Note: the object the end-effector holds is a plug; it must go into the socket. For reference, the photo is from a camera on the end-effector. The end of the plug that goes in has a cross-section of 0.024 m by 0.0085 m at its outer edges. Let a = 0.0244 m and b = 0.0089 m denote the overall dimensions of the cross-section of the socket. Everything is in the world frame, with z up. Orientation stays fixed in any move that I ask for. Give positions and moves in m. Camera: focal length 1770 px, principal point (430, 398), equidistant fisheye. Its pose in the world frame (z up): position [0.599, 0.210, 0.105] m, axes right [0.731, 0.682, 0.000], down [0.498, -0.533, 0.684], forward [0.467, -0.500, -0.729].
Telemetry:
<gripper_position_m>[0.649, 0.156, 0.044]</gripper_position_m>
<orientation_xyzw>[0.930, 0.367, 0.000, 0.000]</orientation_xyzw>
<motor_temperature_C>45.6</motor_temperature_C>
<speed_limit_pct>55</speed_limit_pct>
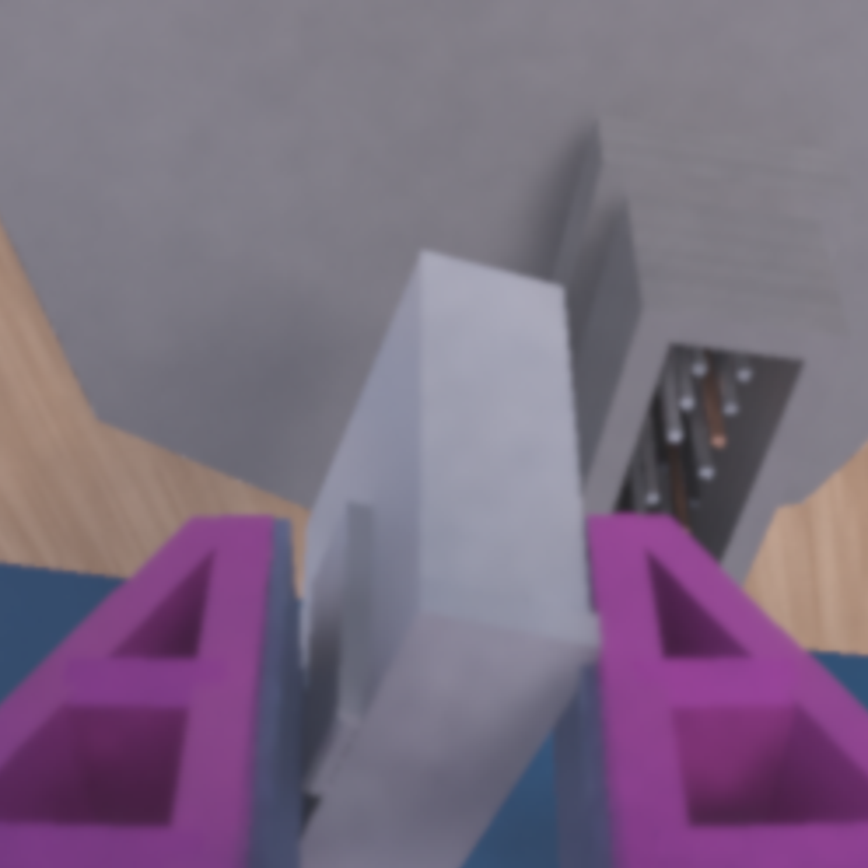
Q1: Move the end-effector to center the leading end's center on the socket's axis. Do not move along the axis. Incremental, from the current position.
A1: [0.019, 0.005, 0.000]
